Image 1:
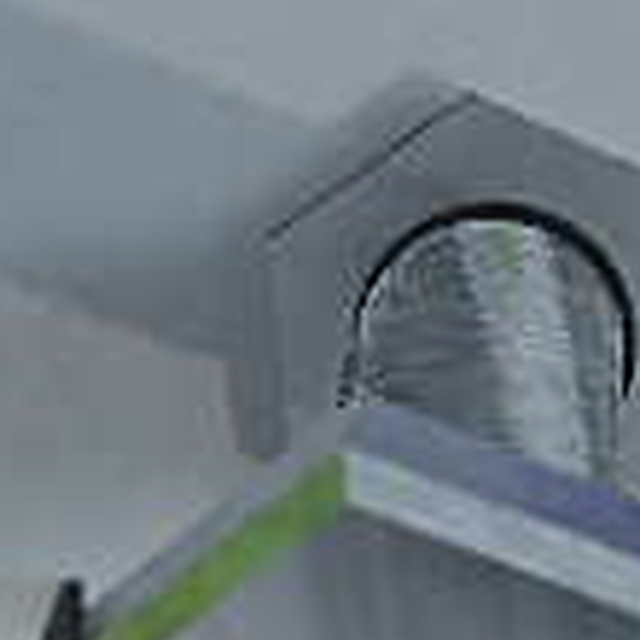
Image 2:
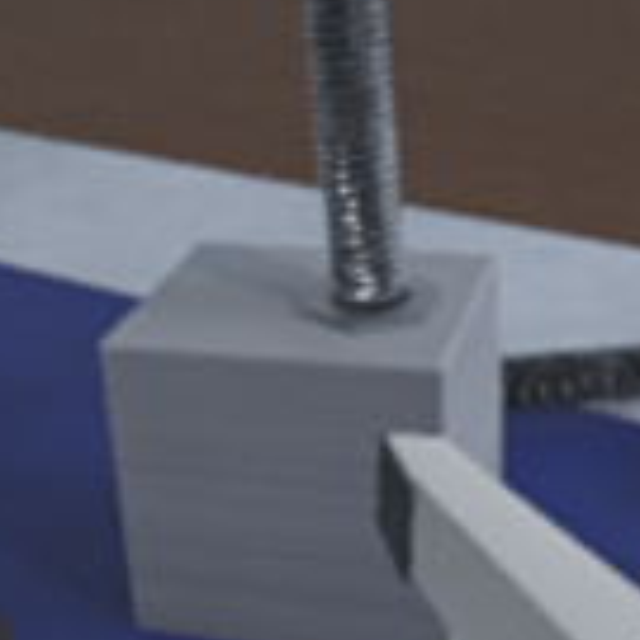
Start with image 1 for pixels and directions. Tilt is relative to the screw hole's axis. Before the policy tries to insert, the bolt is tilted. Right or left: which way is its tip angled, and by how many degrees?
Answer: Right, 2 degrees
